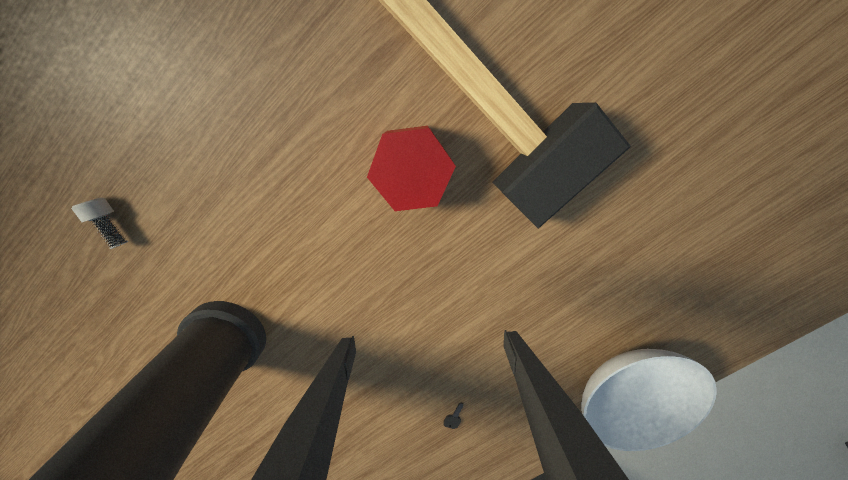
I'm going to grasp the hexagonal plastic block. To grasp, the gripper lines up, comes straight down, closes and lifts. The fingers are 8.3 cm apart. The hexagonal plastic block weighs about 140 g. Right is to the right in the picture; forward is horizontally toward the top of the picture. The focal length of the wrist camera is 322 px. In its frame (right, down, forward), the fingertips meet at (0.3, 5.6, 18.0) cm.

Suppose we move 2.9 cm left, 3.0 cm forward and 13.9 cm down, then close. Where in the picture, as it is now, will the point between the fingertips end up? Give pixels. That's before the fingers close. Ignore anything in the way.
(393, 213)

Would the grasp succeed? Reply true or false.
false

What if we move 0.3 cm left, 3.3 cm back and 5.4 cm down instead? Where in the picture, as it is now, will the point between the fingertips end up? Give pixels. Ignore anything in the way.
(422, 328)

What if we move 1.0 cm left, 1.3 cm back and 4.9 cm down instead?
(413, 309)

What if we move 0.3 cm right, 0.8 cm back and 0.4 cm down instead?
(434, 347)

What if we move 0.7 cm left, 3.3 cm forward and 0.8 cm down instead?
(416, 281)

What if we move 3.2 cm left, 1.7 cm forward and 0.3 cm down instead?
(370, 313)

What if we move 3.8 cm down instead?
(427, 302)

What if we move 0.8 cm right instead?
(443, 340)
